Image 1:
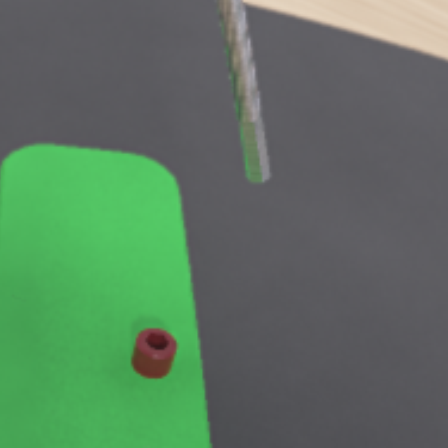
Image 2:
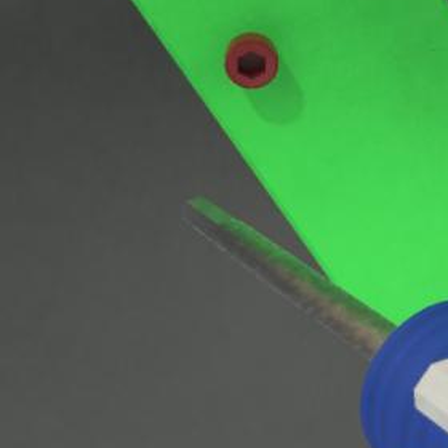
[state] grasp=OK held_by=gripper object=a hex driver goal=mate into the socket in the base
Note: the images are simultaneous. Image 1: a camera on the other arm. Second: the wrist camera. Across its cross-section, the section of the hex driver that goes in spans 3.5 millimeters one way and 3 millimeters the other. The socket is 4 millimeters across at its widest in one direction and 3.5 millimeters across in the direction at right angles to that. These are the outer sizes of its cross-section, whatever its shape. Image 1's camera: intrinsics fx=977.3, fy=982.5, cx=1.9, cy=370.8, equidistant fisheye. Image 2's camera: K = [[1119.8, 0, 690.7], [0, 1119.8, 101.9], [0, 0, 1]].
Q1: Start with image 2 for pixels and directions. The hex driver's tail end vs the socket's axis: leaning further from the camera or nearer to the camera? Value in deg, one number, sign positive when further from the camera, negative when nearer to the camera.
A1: -6

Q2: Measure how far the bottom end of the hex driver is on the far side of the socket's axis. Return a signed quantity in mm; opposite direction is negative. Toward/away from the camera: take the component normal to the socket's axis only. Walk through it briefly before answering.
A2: Image 2: tip at (196, 210), socket at (251, 65)
Image 1: tip at (259, 178), socket at (157, 341)
Let g be the gap along the axis, d the offset away from image 2's camera, and s the offset to the right in image 2
s ≈ -5.1 mm
In image 2 it looks 16.2 mm out along the axis: 0.24 g + 0.97 d + 0.06 s = 16.2
In image 1 it looks 26.6 mm out along the axis: 0.72 g + 0.65 d + 0.25 s = 26.6
Solving: g = 30.1 mm, d = 9.6 mm
Final answer: 9.6

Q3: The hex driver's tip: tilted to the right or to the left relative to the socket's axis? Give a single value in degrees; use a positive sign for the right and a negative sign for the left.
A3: -21

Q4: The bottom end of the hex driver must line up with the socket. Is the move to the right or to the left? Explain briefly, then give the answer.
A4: Tip at (196, 210), socket at (251, 65)
Gap along the axis ≈ 30.4 mm
Pushed straight in, it lands at (206, 130)
Its miss has a component of 40.6 px to the left
Scale that way ≈ 8.02 px/mm
Offset = 40.6 / 8.02 = 5.1 mm
Final answer: right

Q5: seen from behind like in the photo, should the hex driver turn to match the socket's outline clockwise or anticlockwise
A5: anticlockwise
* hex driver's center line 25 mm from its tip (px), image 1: (232, 17)
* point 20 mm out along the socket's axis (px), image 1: (183, 246)
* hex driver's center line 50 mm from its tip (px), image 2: (422, 370)
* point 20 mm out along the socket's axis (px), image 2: (251, 106)
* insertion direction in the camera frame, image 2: [-0.35, -0.27, 0.90]
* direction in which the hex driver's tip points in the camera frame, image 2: [-0.67, -0.18, 0.72]
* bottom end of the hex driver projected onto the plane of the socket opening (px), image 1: (212, 326)

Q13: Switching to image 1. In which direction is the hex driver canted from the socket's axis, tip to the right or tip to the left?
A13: right

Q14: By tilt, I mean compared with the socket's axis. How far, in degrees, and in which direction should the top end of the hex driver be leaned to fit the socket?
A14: 22° to the right

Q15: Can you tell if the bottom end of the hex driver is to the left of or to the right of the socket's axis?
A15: right

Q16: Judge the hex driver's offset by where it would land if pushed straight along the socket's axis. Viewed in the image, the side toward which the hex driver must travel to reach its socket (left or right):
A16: Left
